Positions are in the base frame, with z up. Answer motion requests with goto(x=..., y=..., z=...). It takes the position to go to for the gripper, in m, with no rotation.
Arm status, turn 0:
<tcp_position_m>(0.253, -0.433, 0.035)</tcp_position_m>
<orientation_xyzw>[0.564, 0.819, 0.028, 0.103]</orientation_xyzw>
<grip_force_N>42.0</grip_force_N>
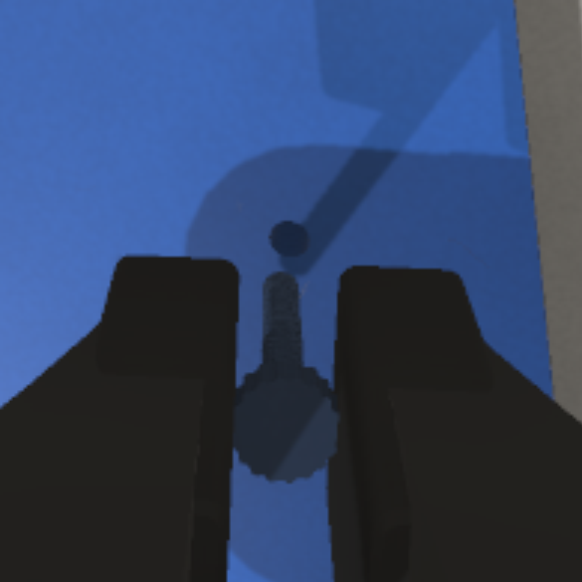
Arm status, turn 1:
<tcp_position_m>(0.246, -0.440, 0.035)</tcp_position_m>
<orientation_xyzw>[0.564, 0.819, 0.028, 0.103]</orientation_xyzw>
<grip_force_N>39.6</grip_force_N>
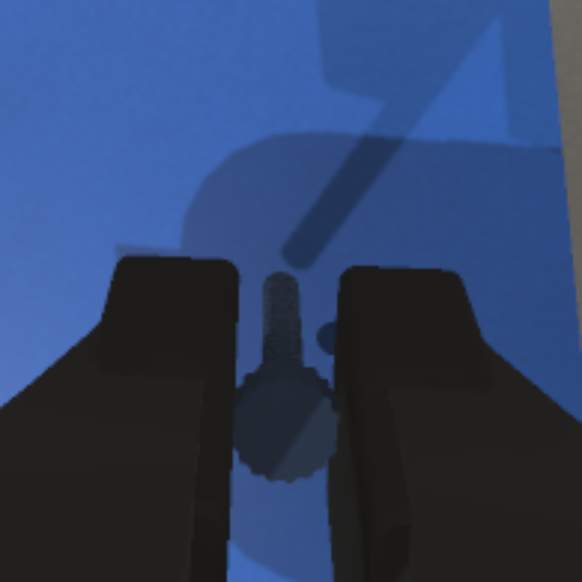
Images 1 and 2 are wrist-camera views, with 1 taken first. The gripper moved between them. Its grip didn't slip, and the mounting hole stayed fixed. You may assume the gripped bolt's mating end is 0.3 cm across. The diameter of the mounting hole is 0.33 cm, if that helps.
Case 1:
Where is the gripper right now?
(0.246, -0.440, 0.035)
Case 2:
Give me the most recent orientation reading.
[0.564, 0.819, 0.028, 0.103]
